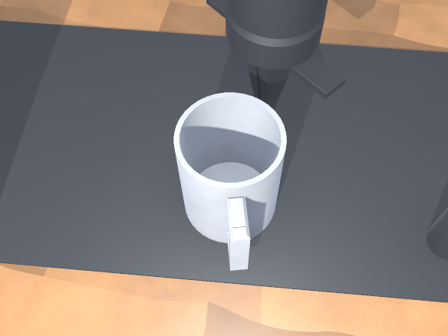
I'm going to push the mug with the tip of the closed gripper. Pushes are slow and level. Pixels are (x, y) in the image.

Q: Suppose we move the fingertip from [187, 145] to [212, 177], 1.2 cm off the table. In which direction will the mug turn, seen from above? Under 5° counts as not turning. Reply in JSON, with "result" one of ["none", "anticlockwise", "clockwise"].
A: {"result": "none"}
